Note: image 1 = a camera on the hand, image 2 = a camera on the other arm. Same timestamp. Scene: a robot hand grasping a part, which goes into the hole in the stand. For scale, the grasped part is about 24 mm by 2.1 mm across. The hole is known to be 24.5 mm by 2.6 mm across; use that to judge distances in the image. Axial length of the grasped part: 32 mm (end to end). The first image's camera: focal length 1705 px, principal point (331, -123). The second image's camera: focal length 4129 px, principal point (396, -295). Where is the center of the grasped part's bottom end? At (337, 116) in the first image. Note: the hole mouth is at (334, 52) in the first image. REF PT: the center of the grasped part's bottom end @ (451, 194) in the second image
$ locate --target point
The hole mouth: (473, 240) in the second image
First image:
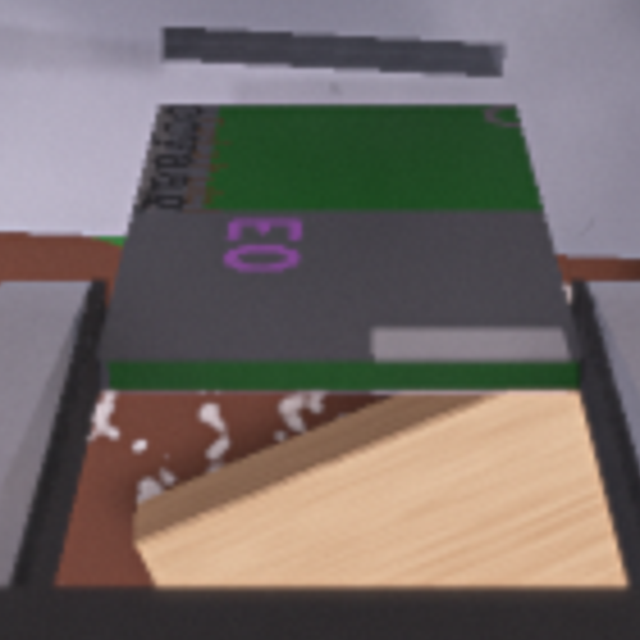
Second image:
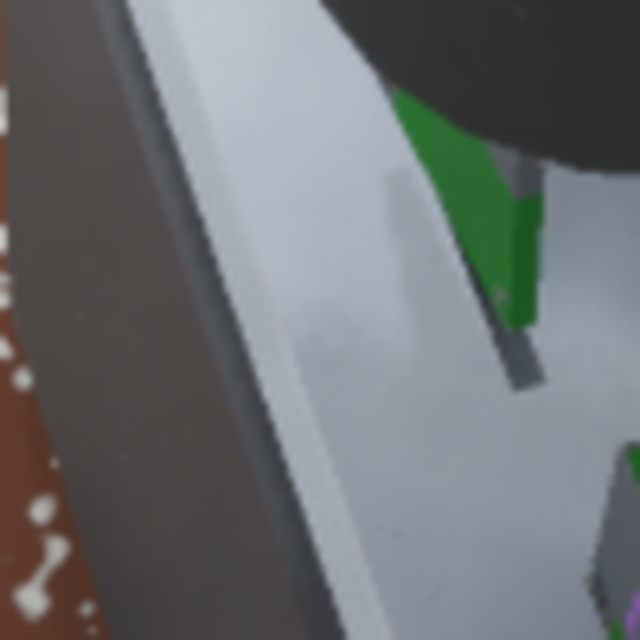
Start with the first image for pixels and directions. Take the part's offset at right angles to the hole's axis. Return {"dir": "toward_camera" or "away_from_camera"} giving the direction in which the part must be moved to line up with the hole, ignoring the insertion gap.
{"dir": "toward_camera"}
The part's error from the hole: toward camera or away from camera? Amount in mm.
Away from camera, 2.0 mm.
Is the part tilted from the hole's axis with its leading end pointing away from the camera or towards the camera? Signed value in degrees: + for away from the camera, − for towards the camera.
-1
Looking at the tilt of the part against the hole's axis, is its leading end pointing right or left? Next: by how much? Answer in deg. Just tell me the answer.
4° right
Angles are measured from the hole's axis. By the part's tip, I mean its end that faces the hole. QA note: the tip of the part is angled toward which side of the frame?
Right
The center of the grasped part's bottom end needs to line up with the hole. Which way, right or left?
Right
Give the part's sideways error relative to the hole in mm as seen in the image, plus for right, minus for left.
-0.7 mm
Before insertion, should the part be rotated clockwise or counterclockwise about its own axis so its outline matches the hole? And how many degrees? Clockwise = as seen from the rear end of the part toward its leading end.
5° clockwise
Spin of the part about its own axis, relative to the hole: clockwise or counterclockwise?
Counterclockwise
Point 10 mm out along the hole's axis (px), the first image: (345, 103)
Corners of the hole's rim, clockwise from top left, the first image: (163, 26), (505, 44), (502, 77), (161, 60)
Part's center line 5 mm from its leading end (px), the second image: (452, 152)
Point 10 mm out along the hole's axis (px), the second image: (484, 166)
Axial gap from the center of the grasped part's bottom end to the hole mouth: 0.0071 m
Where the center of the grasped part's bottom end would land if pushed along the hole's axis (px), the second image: (444, 246)
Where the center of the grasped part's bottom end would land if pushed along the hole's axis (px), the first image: (330, 80)
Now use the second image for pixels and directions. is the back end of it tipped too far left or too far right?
left
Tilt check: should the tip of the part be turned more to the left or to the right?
left
